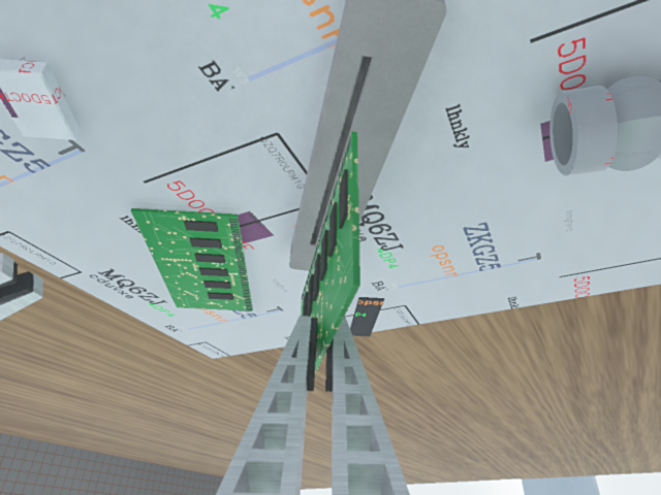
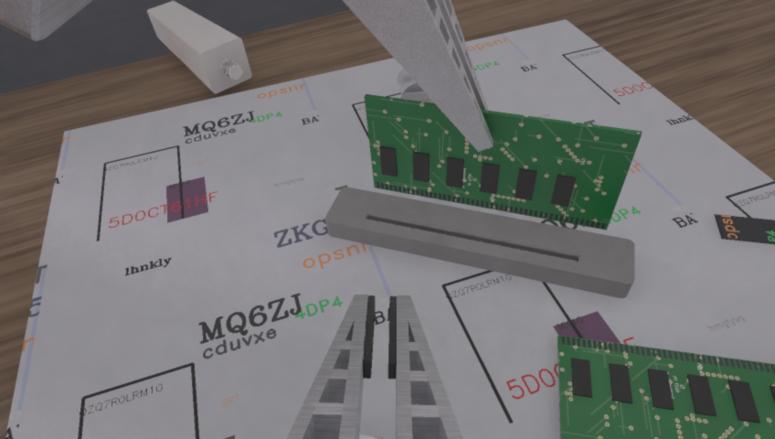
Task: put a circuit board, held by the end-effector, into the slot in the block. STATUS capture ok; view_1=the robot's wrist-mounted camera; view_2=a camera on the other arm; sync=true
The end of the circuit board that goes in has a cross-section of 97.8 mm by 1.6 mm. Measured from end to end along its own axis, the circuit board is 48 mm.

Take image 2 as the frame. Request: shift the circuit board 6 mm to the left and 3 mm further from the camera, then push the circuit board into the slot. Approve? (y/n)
Yes. It's already straight, so go ahead.
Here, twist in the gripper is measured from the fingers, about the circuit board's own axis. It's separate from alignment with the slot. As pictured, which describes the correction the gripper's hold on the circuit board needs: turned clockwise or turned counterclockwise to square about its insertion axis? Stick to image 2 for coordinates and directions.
It needs to be turned counterclockwise.
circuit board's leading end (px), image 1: [322, 233]
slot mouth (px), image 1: [333, 173]
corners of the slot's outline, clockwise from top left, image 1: [361, 61], [370, 63], [315, 244], [310, 243]
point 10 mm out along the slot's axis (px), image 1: [333, 194]
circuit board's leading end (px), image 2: [484, 206]
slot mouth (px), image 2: [467, 236]
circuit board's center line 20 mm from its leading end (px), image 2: [487, 171]
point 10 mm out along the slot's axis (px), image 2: [468, 221]
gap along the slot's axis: 23 mm
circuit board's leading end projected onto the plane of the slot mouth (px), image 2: [480, 242]
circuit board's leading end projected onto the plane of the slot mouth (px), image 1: [324, 184]
